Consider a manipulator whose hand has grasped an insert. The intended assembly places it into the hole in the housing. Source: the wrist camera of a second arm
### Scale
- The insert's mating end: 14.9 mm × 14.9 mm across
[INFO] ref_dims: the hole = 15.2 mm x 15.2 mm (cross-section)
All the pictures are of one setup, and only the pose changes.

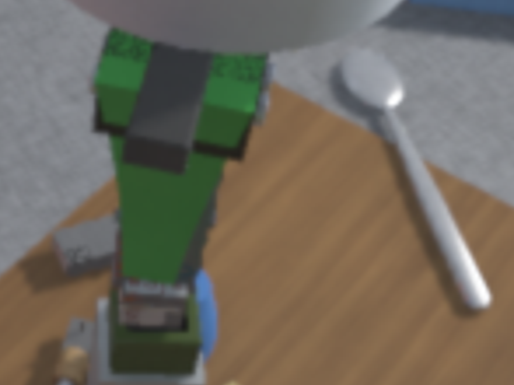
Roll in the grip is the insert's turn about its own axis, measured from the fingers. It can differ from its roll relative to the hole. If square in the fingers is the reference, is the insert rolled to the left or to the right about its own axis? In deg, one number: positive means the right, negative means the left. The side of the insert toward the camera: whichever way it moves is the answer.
+11
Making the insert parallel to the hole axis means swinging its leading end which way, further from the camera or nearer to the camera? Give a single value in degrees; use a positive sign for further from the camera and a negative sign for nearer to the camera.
-1
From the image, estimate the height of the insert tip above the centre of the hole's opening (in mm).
2.0 mm

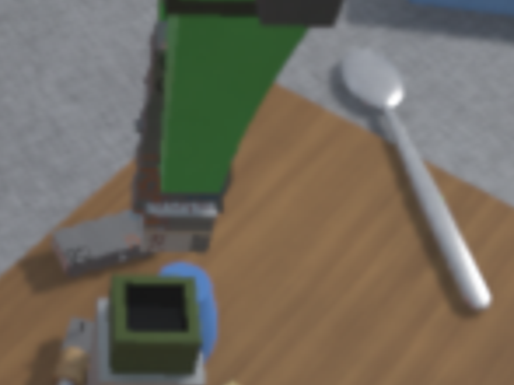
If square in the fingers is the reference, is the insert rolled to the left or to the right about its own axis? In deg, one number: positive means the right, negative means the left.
0
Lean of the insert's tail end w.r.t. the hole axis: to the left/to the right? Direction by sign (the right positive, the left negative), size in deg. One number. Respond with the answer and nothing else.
0
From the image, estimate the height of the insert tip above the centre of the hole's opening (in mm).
29.1 mm

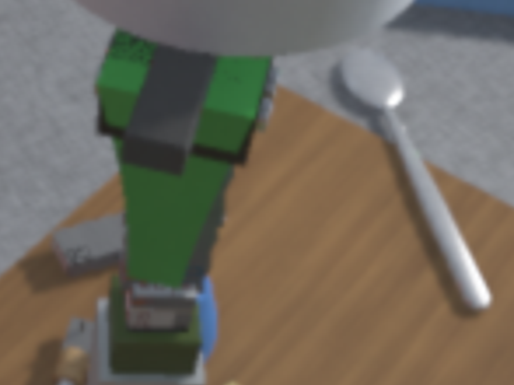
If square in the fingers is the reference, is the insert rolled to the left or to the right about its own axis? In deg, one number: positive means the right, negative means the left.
+16
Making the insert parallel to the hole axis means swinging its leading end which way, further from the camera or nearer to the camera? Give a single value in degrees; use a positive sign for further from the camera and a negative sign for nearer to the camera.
0
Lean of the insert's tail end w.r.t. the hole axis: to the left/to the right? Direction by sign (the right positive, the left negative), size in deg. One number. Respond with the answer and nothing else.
0
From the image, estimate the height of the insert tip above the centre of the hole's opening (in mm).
1.3 mm

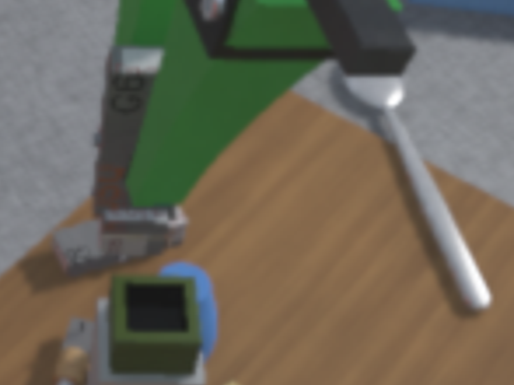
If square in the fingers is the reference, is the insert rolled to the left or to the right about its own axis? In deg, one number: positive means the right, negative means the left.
-13
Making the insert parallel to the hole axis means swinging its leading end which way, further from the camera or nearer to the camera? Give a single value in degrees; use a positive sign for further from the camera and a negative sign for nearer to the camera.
0
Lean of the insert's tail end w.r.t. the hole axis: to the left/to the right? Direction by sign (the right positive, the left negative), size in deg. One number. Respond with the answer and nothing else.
0
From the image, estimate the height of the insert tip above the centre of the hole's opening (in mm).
11.9 mm

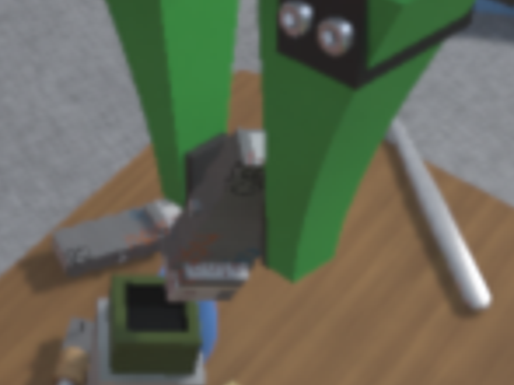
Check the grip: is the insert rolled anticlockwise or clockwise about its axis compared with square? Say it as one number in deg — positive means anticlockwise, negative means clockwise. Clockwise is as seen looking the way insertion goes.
-29
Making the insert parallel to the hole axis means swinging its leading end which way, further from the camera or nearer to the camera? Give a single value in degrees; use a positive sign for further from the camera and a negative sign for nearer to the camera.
-9
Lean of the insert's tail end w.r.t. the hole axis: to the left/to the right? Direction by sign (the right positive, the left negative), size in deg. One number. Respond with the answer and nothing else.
+12
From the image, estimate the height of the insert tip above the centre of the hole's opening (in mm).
14.0 mm

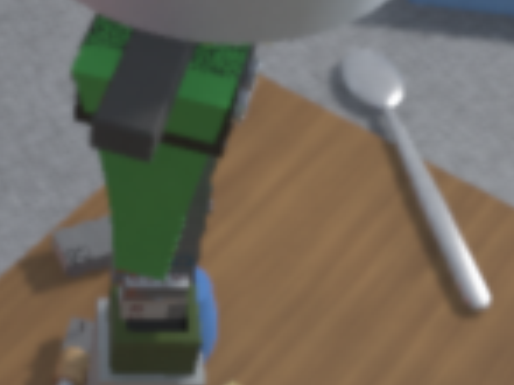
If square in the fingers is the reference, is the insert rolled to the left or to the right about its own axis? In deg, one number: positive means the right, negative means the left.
+20
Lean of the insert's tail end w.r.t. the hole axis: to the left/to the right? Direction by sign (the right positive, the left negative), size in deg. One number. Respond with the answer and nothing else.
-2
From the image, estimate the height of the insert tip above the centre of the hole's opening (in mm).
3.9 mm

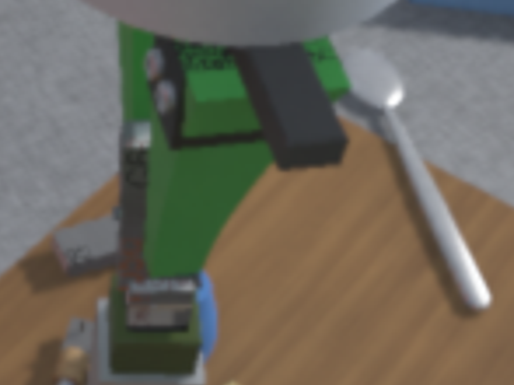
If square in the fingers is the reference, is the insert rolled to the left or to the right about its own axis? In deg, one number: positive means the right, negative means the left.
-10
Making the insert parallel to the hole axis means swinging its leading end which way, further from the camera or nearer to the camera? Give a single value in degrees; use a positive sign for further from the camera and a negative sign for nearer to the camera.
+2
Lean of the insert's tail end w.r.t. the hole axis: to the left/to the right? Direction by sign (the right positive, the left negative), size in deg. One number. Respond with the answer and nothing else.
-5
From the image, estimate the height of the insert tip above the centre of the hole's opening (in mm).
1.9 mm

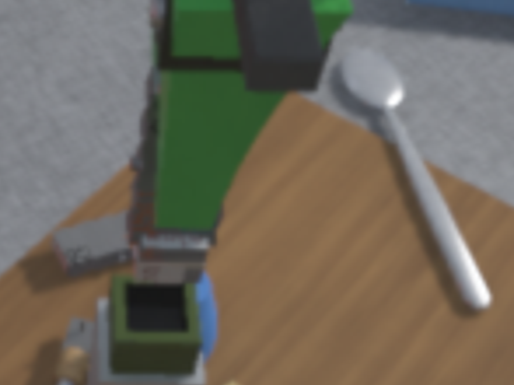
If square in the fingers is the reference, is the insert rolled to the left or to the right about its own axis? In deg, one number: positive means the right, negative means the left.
0
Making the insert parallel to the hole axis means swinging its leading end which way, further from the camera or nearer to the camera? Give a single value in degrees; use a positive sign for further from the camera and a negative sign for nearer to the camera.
0
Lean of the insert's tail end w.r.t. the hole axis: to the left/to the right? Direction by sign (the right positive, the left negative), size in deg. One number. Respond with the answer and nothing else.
0
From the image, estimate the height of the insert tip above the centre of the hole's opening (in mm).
18.3 mm
